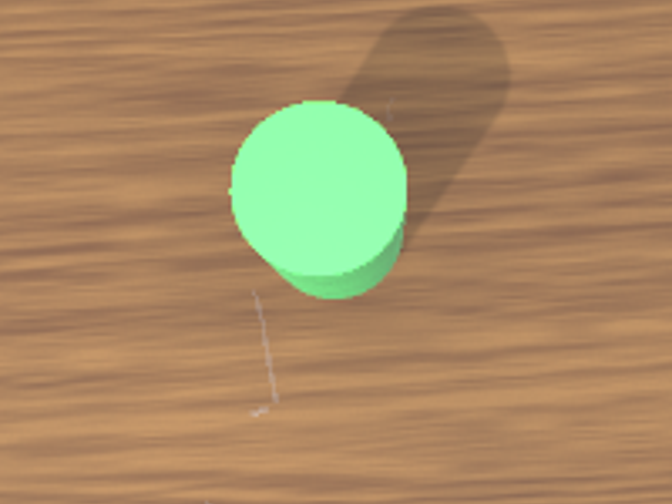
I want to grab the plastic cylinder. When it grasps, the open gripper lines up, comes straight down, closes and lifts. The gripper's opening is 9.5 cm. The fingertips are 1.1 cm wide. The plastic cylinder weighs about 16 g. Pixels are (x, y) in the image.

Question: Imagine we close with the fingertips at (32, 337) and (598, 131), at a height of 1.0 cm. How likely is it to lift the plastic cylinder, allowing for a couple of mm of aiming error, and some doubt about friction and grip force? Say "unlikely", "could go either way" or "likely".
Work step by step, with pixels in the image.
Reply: Way in: clear.
The fingers overlap it by 3.4 cm from their tips.
Width at the pads: 2.2 cm
Once gripped, the pads press on it head-on.
Weight: about 16 g
Center of mass: (327, 212), 0.1 cm horizontally from the middle of where it's gripped
The pads can hold that.
Answer: likely
